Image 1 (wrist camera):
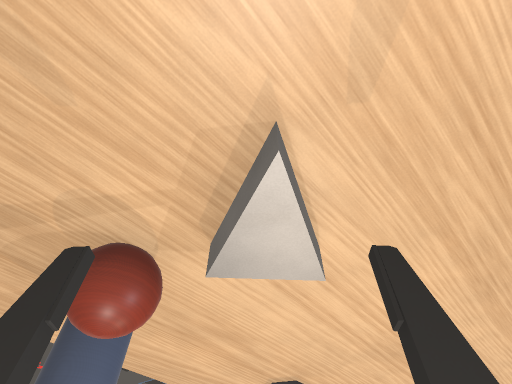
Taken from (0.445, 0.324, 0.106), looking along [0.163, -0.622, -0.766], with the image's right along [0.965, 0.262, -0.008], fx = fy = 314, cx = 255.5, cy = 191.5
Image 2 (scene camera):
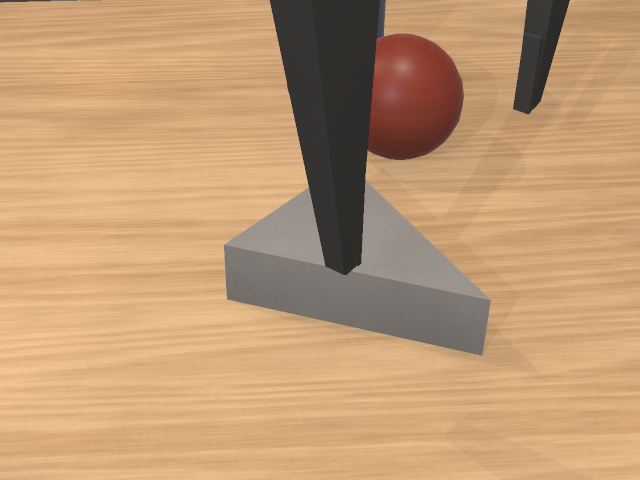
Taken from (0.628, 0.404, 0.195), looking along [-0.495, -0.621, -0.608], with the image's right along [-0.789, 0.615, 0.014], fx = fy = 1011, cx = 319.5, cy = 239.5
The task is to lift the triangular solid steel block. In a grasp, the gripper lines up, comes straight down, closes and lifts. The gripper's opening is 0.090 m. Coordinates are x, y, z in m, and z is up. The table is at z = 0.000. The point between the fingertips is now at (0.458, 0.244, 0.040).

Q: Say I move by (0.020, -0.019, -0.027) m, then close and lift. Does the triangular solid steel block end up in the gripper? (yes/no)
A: yes
